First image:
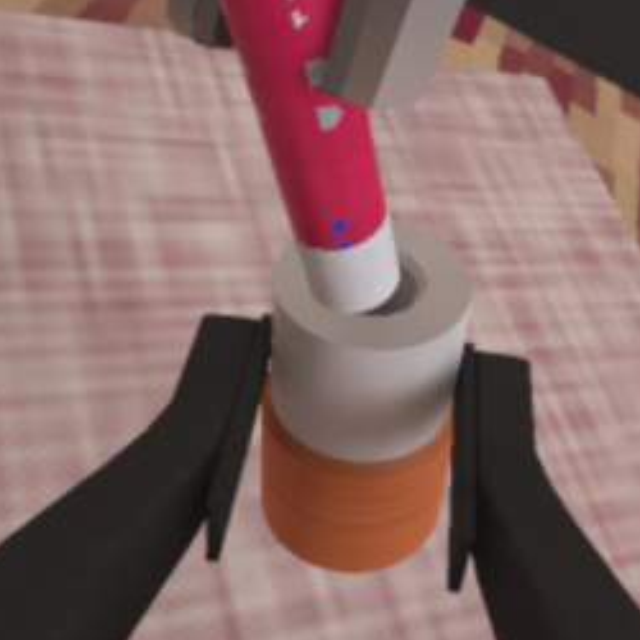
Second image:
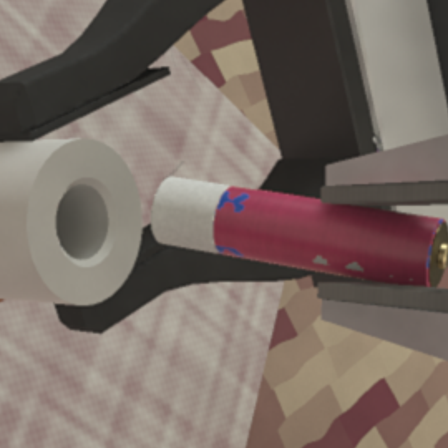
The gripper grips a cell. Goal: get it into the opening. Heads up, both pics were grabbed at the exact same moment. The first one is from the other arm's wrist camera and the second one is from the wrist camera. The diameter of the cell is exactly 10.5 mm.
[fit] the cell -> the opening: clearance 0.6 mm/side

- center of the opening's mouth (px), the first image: (373, 278)
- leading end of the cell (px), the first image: (355, 279)
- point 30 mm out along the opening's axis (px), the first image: (394, 71)
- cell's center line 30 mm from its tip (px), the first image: (301, 69)
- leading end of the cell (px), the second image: (165, 209)
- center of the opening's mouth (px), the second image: (87, 222)
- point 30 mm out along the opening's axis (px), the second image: (245, 226)
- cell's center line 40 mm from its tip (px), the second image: (412, 250)
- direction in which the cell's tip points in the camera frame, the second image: [-0.90, -0.17, 0.39]
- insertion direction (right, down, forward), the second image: [-0.80, -0.04, 0.60]
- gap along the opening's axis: 7.7 mm
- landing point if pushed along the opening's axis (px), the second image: (128, 209)
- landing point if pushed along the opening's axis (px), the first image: (351, 327)

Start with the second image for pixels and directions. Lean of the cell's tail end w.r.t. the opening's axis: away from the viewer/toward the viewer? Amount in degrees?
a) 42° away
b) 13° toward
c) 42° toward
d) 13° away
d

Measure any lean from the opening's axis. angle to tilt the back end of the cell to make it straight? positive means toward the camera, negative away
+13°

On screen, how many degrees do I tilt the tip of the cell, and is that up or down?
8°, down

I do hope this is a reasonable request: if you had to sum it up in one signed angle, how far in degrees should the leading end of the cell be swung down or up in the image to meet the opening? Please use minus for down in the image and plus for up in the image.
-8°

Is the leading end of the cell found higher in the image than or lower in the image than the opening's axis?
higher

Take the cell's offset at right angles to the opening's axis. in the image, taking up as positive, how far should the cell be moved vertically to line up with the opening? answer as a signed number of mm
-2.2 mm

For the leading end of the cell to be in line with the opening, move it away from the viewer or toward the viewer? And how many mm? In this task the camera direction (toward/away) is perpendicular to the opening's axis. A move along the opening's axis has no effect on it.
toward, 9.3 mm

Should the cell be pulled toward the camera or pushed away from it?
pulled
